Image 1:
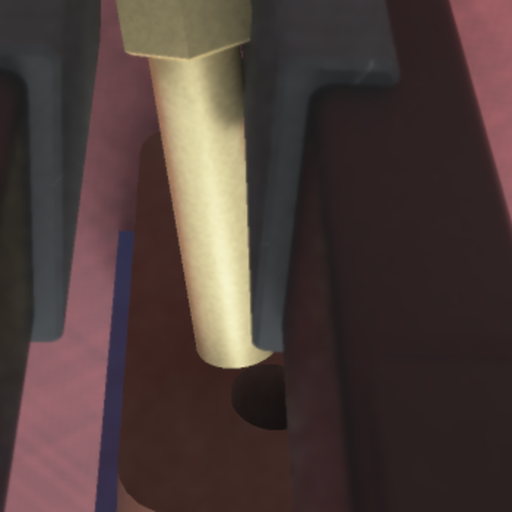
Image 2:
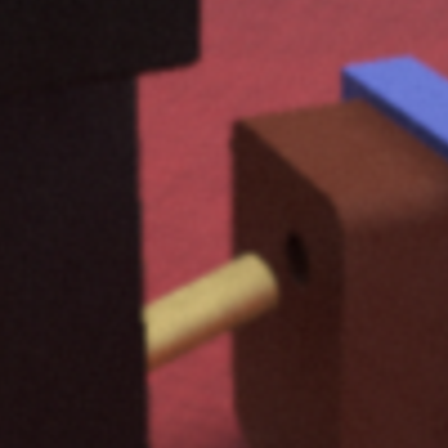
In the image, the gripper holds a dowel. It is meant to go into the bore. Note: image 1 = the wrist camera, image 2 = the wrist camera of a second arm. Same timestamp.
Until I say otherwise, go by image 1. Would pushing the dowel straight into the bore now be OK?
Not yet. Swing the dowel's tail end 12° to the right and 10° toward the viewer, pivoting on its leading end. Move the dowel 3.8 mm to the right. Then push it straight in.
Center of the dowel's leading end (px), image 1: (238, 341)
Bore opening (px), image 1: (272, 396)
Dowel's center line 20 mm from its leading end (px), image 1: (209, 155)
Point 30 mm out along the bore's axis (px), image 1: (300, 156)
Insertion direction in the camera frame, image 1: [-0.05, 0.84, 0.55]
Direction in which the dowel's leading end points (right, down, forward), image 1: [0.13, 0.92, 0.37]
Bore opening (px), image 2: (297, 259)
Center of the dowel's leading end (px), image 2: (260, 280)
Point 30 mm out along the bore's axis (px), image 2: (94, 299)
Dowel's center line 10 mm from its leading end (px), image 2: (200, 312)
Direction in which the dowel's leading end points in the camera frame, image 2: [0.83, -0.40, 0.38]
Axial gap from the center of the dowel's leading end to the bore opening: 7.3 mm
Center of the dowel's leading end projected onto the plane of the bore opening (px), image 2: (308, 270)
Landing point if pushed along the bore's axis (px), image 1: (233, 394)

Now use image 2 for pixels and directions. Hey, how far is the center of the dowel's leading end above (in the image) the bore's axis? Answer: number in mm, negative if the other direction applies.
-1.9

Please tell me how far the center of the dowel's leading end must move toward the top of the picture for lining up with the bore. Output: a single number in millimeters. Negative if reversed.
1.9
